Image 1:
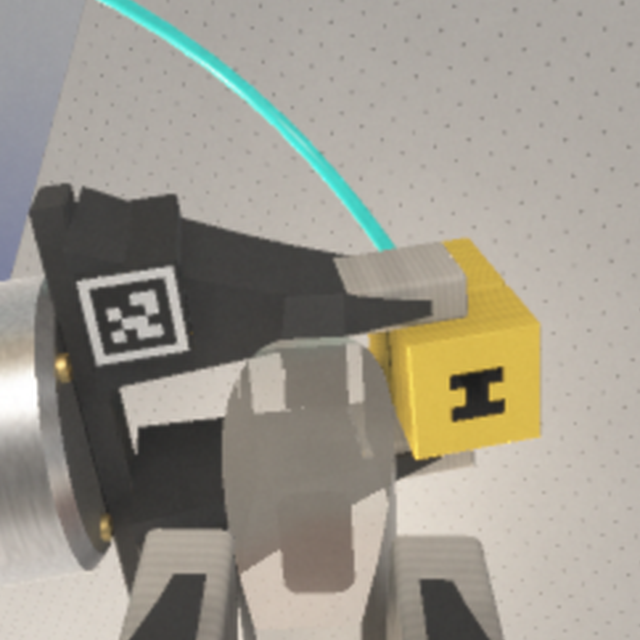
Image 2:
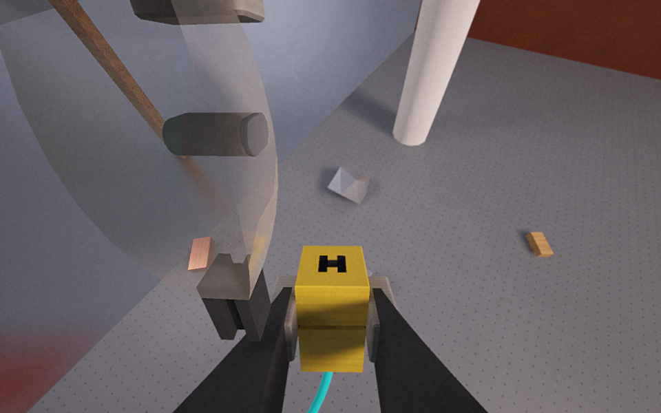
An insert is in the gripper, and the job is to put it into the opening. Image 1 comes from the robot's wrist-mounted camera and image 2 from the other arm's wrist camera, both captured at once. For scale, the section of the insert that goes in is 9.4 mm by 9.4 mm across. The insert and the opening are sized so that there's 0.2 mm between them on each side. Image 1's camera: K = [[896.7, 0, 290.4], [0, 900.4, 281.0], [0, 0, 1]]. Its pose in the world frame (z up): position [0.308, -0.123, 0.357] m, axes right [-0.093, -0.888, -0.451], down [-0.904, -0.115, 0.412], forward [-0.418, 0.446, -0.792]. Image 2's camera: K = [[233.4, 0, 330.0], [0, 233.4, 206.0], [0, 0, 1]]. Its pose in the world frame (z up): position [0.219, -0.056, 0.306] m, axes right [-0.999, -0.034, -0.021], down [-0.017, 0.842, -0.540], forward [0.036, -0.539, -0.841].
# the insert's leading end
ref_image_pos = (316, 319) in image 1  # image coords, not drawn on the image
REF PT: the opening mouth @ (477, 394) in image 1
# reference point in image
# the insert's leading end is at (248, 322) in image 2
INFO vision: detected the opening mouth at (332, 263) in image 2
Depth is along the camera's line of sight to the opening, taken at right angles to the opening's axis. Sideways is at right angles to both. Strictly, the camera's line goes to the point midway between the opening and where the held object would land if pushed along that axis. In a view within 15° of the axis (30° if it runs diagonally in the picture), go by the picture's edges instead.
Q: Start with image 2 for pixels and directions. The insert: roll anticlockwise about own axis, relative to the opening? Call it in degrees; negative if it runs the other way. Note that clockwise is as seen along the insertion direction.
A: -3

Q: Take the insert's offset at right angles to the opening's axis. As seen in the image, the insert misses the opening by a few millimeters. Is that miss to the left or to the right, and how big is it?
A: To the left, 25.8 mm

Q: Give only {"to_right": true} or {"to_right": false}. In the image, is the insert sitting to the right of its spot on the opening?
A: {"to_right": false}

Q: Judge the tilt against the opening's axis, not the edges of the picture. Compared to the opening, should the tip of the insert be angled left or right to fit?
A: Left.

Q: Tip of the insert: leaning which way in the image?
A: Right

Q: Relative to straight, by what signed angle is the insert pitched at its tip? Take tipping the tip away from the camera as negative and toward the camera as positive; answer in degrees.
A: -9°

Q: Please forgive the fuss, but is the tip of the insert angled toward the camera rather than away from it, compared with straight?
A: No

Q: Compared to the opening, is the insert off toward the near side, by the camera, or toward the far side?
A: Toward the near side, 22.7 mm.

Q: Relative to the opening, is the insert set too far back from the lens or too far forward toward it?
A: Too far forward toward the lens, 22.7 mm.
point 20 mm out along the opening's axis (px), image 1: (517, 461)
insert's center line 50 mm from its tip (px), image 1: (313, 522)
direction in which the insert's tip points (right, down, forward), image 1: [0.03, -0.42, 0.91]
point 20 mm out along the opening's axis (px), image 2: (332, 213)
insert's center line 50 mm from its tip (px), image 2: (175, 110)
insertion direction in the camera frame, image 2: [0.00, 0.92, 0.39]
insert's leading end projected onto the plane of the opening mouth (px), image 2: (249, 328)
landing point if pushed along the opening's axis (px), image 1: (314, 314)

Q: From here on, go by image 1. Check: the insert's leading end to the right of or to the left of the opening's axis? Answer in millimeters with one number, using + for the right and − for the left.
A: -19.1

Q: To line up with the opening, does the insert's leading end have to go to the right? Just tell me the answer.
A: yes
